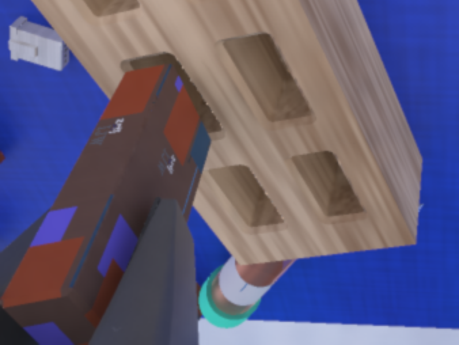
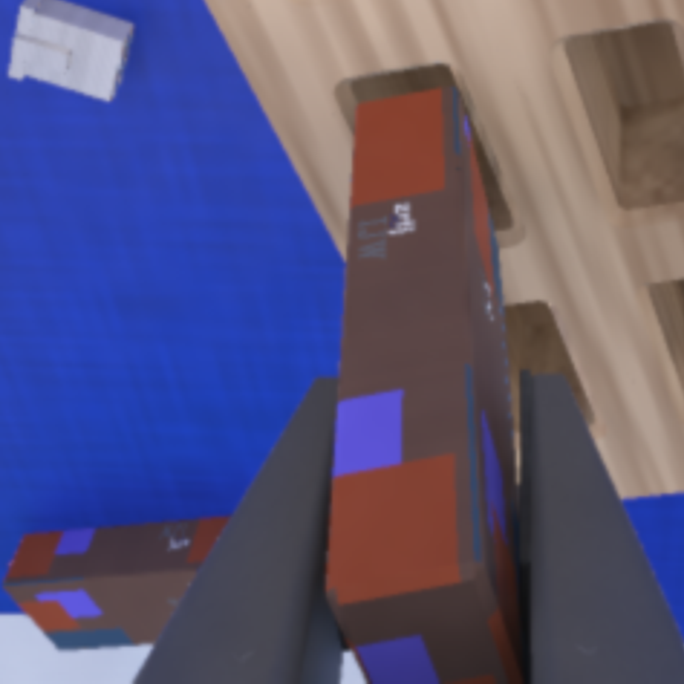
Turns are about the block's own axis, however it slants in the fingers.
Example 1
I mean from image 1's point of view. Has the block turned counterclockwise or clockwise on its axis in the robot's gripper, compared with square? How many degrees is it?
9.2 degrees counterclockwise
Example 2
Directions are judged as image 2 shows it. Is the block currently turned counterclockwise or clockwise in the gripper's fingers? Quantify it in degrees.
9.2 degrees counterclockwise
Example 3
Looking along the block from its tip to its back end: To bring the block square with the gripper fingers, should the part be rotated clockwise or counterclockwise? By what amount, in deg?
9.2 degrees counterclockwise
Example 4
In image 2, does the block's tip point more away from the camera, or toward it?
away
